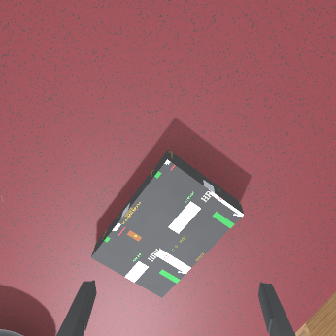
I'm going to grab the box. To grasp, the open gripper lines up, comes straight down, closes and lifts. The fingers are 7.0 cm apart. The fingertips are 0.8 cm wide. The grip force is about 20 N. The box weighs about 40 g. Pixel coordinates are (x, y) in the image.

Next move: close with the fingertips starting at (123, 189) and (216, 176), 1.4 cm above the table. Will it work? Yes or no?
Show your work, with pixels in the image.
Way in: clear.
The fingers overlap it by 0.7 cm from their tips.
They meet a corner or a slope.
That's too steep for friction to hold.
Answer: No
